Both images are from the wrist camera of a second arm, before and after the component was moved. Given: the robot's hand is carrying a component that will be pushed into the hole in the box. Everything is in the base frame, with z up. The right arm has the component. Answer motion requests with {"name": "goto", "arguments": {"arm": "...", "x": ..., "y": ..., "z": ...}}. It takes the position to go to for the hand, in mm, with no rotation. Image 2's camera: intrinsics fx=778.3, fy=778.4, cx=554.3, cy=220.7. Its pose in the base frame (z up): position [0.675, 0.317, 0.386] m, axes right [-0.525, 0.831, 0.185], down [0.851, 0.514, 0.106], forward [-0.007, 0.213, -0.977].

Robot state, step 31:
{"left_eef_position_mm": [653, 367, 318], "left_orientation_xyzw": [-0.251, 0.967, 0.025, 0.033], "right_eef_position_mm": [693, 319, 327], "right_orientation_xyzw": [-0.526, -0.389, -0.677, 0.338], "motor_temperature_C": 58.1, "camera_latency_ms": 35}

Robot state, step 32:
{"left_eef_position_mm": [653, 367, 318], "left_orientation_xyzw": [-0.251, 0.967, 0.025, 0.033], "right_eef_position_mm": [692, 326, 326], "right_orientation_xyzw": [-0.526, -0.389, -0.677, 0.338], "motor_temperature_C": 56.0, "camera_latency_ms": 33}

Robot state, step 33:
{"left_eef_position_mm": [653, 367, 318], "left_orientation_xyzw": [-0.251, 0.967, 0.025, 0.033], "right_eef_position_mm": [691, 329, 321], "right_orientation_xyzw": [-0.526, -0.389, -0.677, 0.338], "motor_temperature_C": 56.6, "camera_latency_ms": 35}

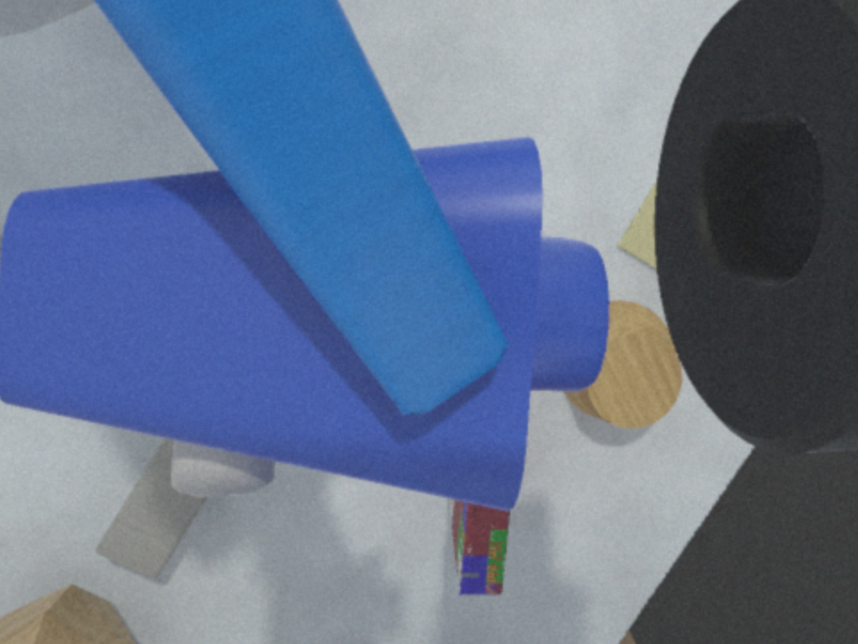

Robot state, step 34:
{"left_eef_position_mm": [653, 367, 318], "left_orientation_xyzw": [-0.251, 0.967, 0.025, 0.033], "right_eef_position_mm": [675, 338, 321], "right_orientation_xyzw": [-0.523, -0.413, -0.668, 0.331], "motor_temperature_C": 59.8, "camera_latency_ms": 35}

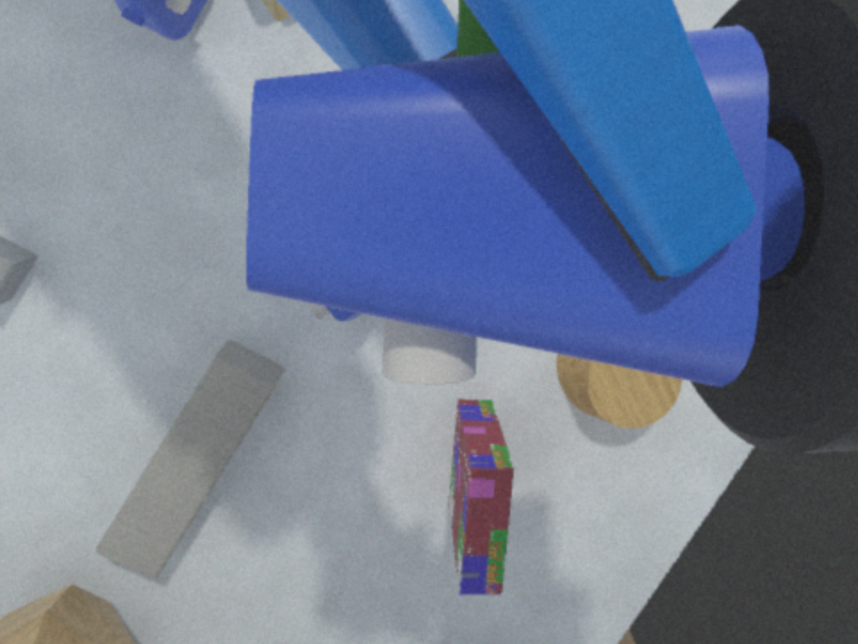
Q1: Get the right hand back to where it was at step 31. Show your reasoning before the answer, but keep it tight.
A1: Now at [675, 338, 321]
Move by [18, -19, 6]
x: 675 + 18 = 693
y: 338 - 19 = 319
z: 321 + 6 = 327
Answer: {"name": "goto", "arguments": {"arm": "right", "x": 693, "y": 319, "z": 327}}
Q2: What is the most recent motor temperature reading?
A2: 59.8 C
